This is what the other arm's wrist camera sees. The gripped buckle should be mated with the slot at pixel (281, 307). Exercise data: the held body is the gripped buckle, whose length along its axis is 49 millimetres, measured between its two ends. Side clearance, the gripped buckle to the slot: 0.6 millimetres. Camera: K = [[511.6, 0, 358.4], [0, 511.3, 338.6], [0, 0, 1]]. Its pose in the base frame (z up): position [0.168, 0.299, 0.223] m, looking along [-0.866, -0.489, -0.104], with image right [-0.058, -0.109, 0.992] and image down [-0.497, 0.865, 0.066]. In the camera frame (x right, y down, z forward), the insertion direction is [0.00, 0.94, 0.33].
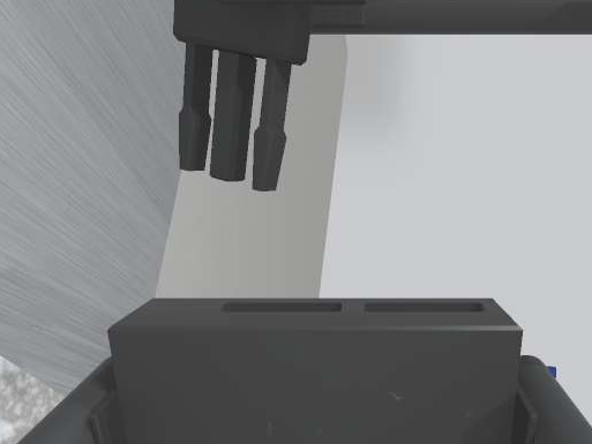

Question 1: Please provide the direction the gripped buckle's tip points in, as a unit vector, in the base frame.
[-0.77, 0.61, -0.17]
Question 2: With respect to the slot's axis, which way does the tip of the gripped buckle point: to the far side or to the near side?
Far side
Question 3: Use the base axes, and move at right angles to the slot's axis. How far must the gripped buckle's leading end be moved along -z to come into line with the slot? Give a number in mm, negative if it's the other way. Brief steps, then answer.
Move right ≈ 10.1 mm, along [-0.19, -0.26, 0.95]
Move to the far side ≈ -16.9 mm, along [-0.63, -0.71, -0.32]
z: 10.1 × 0.95 + -16.9 × -0.32 = 15.0 mm
Answer: -15.0
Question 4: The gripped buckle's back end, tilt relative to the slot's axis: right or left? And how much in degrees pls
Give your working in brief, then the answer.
Tip at (227, 179)
30 mm back along its center line: (240, 31)
If it were straight, that would be at (215, 30)
The difference has a component of 25.7 px right
At about 4.94 px/mm, that's 25.7 / 4.94 = 5.2 mm
Its back end leans asin(5.2 / 30) = 10° that way, so its tip points left
Answer: Right, 10 degrees
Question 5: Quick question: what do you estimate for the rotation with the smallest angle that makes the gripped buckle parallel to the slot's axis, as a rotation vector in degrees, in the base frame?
[7, 9, -3]
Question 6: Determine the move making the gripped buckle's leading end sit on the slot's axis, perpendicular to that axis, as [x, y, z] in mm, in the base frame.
[8.7, 9.4, 14.9]
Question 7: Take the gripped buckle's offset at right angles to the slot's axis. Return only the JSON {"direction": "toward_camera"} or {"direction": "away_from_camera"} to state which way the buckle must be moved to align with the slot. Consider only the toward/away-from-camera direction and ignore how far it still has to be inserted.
{"direction": "toward_camera"}
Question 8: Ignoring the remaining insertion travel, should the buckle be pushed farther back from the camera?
No.
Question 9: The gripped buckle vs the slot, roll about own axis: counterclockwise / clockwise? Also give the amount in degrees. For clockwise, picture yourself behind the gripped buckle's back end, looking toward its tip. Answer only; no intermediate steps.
Clockwise, 23 degrees
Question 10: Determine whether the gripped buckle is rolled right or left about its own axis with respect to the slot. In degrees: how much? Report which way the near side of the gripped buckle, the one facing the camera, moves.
Left, 23 degrees
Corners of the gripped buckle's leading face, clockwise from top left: (178, 168), (197, 168), (276, 190), (260, 191)
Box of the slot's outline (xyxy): [216, 302, 342, 311]
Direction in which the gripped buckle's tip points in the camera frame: [-0.19, 0.90, 0.39]
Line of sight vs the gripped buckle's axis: 82 degrees
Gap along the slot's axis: 26.3 mm
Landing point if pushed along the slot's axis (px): (236, 291)
